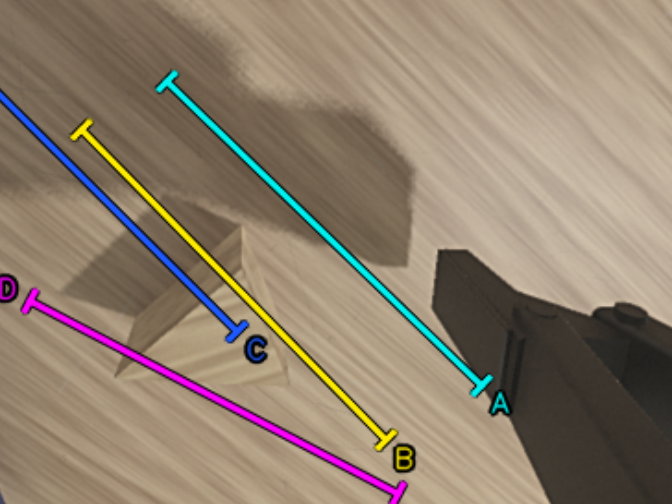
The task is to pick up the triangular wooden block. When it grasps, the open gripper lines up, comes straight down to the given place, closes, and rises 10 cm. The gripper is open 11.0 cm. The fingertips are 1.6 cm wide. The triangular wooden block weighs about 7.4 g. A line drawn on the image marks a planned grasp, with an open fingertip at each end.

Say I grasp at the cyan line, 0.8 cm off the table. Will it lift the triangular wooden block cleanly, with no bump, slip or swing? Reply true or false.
false
